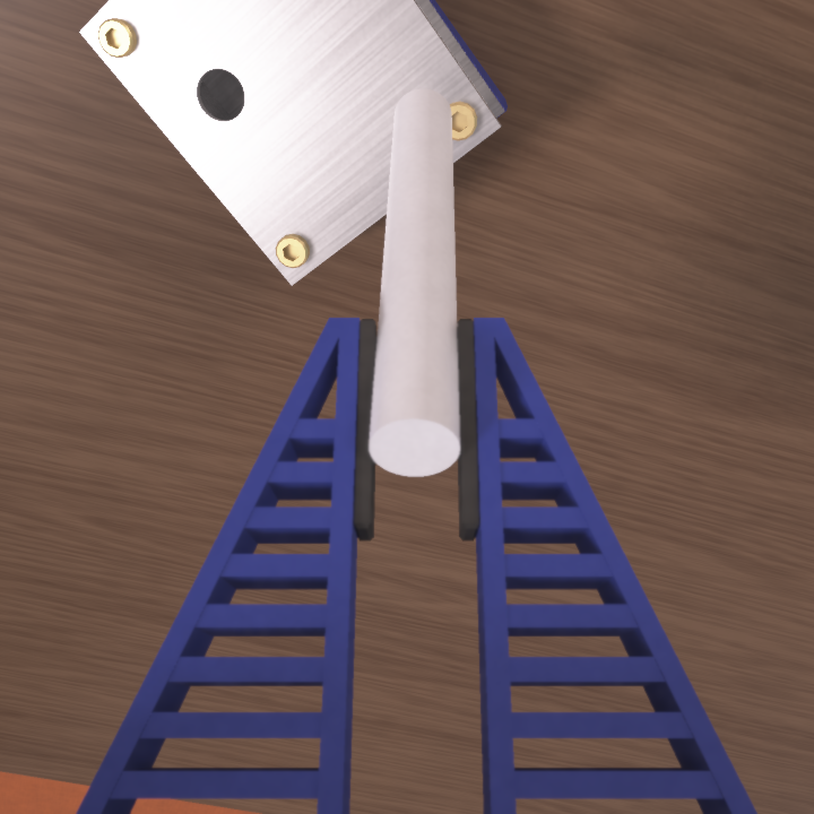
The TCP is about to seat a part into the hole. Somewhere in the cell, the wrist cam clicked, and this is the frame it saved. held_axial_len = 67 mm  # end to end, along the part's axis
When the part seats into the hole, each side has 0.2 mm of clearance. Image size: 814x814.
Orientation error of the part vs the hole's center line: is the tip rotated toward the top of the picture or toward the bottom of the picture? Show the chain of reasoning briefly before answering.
Tip at (423, 116)
50 mm back along its center line: (417, 331)
If it were straight, that would be at (362, 183)
The difference has a component of 155.4 px toward the bottom of the picture
At about 9.0 px/mm, that's 155.4 / 9.0 = 17.3 mm
Its rear end leans asin(17.3 / 50) = 20° that way, so its tip points toward the top of the picture
Answer: up
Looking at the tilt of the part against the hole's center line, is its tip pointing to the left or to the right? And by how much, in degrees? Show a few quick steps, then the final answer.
Tip at (423, 116)
50 mm back along its center line: (417, 331)
If it were straight, that would be at (362, 183)
The difference has a component of 47.6 px to the right
At about 9.19 px/mm, that's 47.6 / 9.19 = 5.2 mm
Its rear end leans asin(5.2 / 50) = 6° that way, so its tip points to the left
Answer: left, 6°
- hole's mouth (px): (220, 95)
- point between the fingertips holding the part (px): (416, 331)
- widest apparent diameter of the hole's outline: 54 px
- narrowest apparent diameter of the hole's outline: 46 px
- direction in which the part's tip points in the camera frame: [0.02, -0.73, 0.69]
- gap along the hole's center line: 23.1 mm
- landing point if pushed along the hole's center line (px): (438, 99)
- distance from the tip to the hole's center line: 41.4 mm
